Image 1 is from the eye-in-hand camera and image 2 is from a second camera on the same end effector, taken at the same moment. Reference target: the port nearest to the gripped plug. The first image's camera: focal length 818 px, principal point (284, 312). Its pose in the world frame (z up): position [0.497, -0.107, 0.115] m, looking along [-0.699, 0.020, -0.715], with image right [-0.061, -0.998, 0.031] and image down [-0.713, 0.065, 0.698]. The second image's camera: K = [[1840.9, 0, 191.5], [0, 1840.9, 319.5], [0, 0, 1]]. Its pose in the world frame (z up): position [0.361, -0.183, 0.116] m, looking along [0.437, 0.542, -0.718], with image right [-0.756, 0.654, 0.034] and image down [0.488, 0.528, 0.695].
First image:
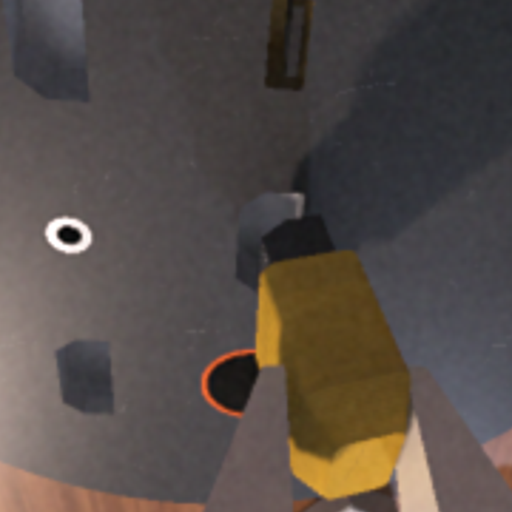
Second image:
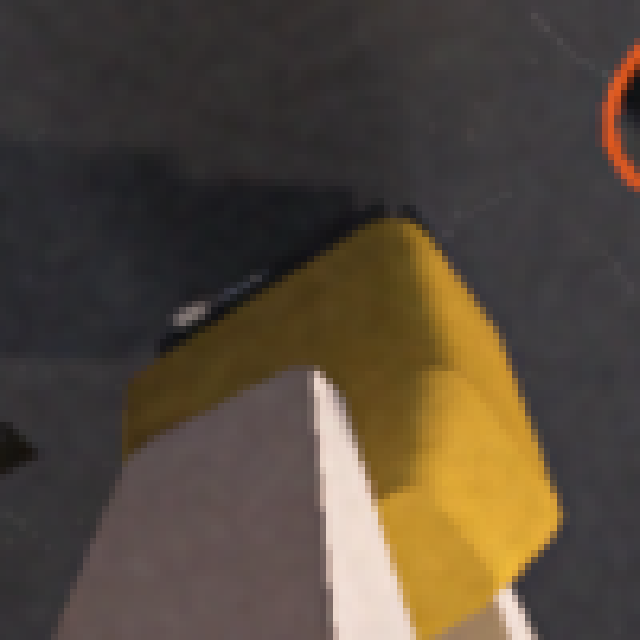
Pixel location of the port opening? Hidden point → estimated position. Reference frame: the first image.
(267, 245)
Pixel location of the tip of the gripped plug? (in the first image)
(286, 261)
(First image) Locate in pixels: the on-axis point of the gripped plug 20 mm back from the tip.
(325, 366)
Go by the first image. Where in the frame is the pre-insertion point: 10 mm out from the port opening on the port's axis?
(268, 288)
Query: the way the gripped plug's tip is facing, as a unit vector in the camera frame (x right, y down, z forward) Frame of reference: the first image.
[-0.28, -0.78, 0.56]
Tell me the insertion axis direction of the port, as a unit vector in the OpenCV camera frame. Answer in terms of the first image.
[-0.03, -0.70, 0.71]
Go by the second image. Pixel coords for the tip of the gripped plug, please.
(302, 314)
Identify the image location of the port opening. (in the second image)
(318, 301)
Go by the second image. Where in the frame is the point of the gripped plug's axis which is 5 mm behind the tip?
(306, 345)
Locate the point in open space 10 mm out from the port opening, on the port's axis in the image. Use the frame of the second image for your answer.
(330, 397)
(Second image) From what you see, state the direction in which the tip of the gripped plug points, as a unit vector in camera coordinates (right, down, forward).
[-0.01, -0.45, 0.89]
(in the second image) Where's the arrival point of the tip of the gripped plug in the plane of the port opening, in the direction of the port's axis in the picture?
(298, 278)
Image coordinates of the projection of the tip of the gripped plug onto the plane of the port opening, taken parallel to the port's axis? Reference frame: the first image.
(285, 245)
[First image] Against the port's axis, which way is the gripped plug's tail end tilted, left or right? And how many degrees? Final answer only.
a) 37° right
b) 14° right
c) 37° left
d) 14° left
b
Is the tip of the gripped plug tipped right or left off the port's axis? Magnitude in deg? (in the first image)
14° left
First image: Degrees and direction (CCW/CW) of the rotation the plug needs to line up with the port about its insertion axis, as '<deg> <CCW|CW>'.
3 CW
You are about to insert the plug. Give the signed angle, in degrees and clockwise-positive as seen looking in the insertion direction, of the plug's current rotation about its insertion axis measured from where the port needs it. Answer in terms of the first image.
-3°
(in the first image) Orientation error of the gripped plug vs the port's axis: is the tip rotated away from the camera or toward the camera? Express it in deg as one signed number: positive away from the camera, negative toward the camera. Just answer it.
-10
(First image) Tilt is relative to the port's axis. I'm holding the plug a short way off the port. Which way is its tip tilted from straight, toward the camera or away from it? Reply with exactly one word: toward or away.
toward
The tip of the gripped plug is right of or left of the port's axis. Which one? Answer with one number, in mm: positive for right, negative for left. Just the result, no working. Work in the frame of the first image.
2.9
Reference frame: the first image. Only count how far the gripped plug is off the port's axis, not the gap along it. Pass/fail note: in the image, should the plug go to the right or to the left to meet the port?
To the left
